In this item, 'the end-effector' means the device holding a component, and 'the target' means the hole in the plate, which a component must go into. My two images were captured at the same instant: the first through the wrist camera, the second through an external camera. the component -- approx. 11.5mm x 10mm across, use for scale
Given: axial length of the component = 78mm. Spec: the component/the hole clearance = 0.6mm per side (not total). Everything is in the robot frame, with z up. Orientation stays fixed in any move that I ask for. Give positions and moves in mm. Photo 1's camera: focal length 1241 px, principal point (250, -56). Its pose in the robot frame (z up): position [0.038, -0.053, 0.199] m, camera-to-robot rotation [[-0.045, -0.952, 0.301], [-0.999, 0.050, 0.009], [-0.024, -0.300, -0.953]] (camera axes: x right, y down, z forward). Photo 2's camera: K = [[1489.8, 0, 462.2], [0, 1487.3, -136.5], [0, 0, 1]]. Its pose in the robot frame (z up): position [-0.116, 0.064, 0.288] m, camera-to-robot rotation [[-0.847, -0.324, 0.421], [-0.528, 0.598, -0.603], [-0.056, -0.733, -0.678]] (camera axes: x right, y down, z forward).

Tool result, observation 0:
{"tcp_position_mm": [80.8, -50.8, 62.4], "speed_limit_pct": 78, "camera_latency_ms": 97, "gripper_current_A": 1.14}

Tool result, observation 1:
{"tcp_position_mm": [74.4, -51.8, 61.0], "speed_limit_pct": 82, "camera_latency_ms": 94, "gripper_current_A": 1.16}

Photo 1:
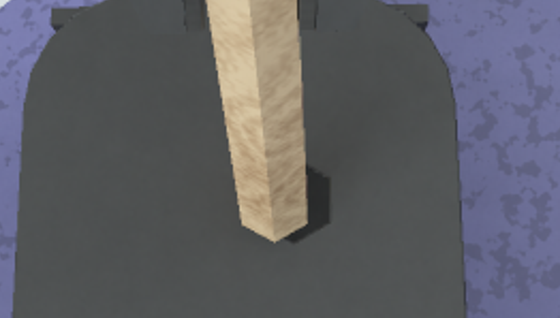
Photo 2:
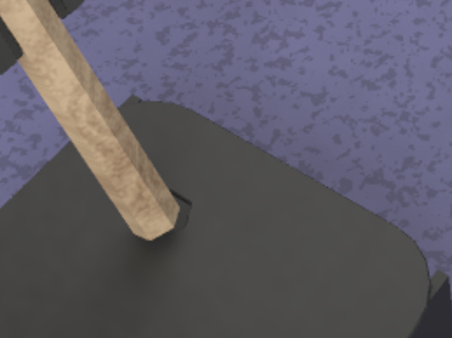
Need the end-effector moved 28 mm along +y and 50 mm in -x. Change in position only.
[-50.0, 28.0, 0.0]
